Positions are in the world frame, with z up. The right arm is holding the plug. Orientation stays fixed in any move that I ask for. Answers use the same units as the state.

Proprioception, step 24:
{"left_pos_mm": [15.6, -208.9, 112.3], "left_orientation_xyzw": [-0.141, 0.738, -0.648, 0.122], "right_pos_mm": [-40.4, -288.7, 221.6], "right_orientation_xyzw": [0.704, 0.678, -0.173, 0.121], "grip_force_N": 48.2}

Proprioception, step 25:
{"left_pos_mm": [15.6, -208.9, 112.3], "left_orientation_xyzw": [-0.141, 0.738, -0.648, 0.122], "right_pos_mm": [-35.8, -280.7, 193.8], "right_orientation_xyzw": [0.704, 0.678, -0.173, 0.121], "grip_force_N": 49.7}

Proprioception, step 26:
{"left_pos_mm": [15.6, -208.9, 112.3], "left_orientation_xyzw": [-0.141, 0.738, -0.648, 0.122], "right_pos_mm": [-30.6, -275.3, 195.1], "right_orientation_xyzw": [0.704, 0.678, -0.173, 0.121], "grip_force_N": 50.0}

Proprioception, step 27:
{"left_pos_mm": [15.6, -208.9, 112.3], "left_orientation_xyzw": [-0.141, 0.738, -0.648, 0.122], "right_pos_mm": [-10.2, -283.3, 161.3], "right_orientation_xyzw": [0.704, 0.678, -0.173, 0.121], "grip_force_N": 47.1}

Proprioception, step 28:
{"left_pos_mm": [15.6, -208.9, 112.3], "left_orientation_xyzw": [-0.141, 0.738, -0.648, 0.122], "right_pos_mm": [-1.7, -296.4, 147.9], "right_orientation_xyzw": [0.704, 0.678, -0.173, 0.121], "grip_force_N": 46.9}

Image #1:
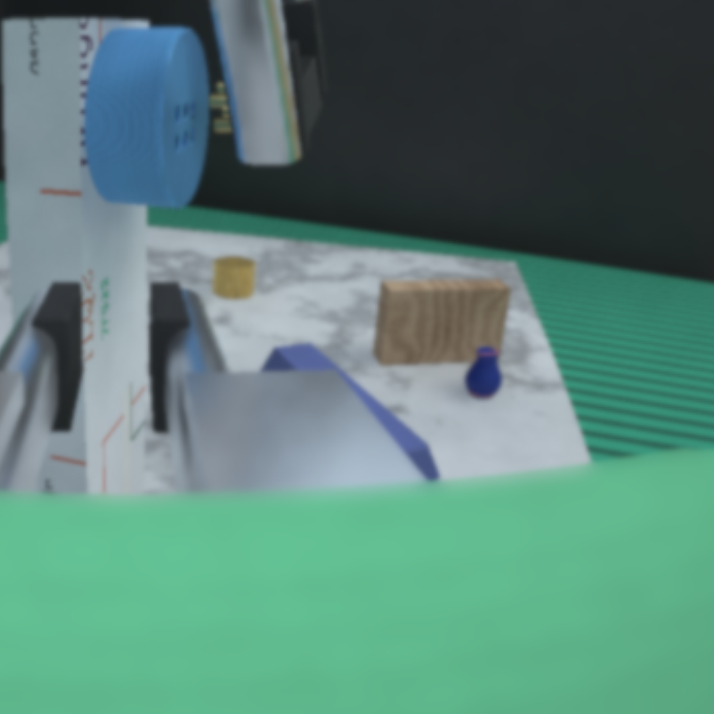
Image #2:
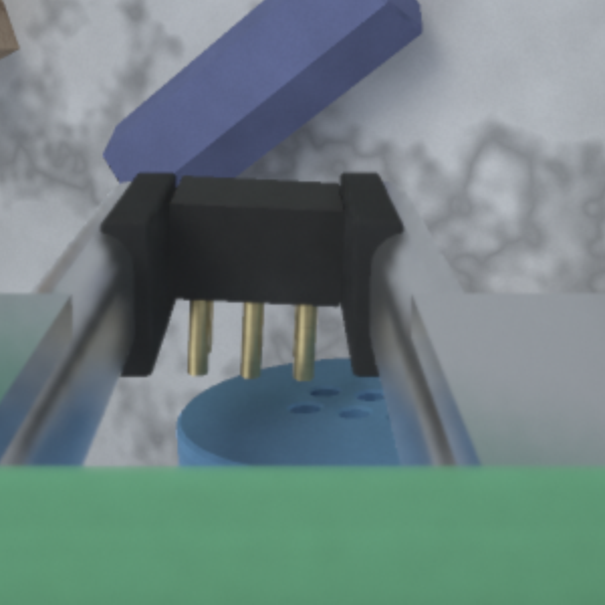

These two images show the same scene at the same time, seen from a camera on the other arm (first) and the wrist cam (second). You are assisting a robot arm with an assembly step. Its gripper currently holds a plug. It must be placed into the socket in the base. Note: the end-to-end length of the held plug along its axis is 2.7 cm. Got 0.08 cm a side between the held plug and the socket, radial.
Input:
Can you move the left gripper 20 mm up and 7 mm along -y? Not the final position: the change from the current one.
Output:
[0.0, -7.0, 20.0]

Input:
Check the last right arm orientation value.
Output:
[0.704, 0.678, -0.173, 0.121]
